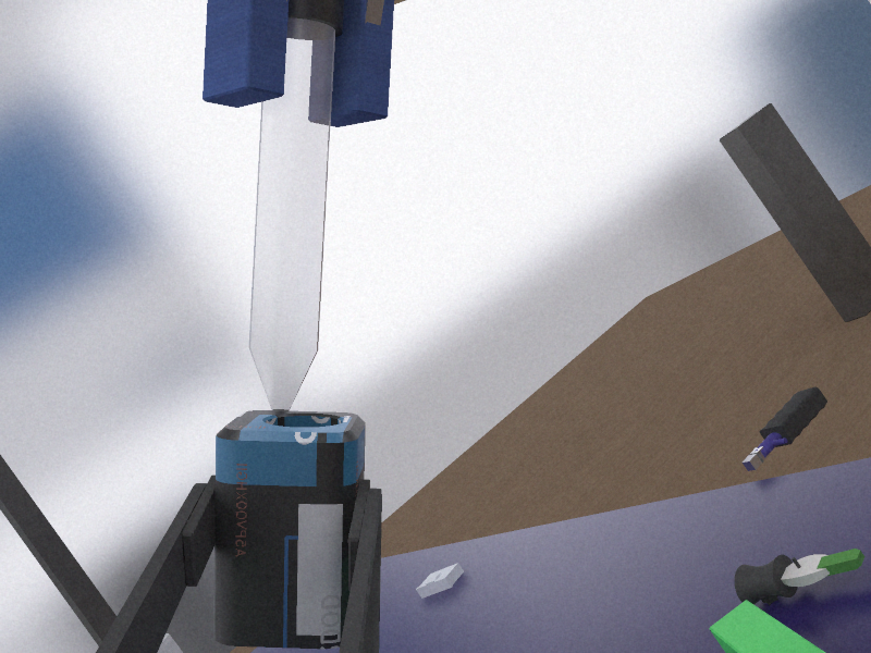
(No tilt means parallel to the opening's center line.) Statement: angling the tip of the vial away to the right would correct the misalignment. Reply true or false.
true

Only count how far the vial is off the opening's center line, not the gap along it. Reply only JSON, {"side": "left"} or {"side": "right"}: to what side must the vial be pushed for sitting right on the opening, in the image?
{"side": "right"}

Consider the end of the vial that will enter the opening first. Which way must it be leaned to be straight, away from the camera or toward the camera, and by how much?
Away from the camera, 2°

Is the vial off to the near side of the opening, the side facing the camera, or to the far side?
far

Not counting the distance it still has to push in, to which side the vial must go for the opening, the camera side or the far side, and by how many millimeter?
To the camera side, 11.2 mm.

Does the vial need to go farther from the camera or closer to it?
Closer to the camera, by 11.2 mm.
